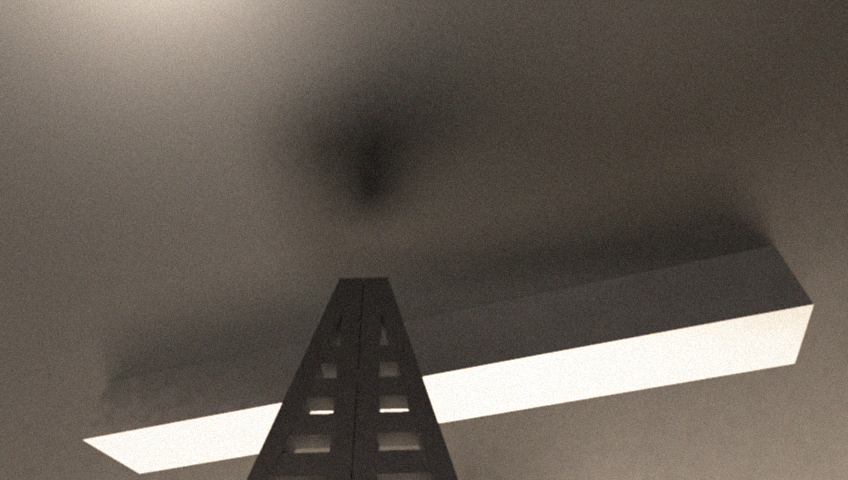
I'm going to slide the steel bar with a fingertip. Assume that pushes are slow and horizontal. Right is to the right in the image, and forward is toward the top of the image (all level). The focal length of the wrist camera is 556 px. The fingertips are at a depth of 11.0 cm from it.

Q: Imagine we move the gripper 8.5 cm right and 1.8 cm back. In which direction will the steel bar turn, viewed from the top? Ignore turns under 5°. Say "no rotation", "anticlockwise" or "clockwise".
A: clockwise
